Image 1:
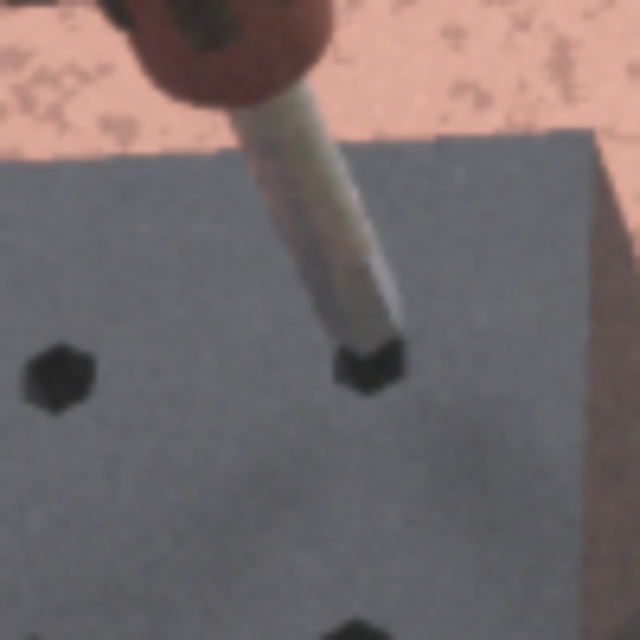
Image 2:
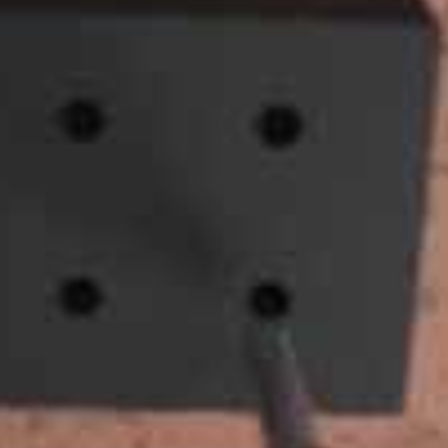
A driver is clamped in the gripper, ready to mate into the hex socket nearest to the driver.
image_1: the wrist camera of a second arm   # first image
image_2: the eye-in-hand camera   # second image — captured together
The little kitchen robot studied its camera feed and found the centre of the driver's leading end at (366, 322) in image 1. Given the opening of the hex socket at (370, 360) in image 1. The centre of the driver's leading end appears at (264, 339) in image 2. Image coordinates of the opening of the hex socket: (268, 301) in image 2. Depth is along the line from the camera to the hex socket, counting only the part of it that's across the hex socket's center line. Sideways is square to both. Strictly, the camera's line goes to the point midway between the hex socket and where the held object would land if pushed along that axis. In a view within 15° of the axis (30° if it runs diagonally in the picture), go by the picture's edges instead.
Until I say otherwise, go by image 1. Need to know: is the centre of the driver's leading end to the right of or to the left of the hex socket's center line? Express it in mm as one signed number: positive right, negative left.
0.9
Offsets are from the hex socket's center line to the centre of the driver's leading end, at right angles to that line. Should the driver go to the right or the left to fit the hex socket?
It should go to the left.
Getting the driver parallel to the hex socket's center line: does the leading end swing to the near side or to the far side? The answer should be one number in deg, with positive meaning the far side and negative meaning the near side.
3
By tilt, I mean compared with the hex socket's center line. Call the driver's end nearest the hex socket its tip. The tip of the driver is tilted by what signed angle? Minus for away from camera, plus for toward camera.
+3°
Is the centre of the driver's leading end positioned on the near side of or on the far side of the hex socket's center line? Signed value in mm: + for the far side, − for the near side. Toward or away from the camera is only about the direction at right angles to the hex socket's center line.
-1.4
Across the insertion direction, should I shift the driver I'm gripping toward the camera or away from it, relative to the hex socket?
I should shift it away from the camera.
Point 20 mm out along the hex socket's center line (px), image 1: (302, 223)
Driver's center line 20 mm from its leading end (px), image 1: (296, 164)
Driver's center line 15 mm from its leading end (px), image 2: (280, 401)
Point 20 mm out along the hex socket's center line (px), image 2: (280, 379)
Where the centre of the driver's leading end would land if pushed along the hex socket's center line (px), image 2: (260, 312)
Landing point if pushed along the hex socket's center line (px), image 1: (390, 371)
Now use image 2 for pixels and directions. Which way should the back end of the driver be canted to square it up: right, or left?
It should be canted left.
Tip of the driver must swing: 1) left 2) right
2
